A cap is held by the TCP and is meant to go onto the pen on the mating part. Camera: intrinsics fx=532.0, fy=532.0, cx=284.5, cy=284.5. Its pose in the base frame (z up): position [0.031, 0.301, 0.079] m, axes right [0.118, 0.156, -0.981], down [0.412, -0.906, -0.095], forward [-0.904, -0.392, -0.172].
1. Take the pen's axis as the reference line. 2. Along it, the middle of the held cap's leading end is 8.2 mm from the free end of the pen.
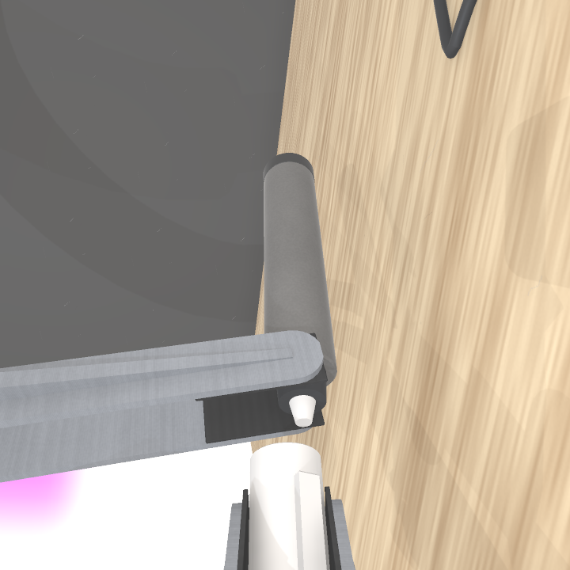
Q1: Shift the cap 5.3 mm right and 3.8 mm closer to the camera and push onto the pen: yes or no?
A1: Yes. It's already straight, so go ahead.
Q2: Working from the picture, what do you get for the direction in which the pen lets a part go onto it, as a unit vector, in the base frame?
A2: [-0.93, 0.36, -0.03]
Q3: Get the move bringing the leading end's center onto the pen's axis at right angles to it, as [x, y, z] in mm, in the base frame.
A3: [1.9, 4.6, -4.3]
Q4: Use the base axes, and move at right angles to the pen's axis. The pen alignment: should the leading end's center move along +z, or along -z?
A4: -z
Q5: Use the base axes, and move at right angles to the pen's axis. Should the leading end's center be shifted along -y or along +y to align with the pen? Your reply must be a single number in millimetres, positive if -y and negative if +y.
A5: -4.6
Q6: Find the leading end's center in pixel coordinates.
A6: (285, 459)
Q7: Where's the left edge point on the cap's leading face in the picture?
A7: (250, 460)
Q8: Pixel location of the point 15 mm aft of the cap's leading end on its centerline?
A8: (287, 517)
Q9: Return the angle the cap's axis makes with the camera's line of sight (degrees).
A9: 63
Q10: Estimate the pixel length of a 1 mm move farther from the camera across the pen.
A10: 2.0
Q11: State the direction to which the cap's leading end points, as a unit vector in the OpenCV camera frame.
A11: [-0.03, -0.71, 0.71]
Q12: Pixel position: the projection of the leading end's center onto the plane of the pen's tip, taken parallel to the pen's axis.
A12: (284, 430)
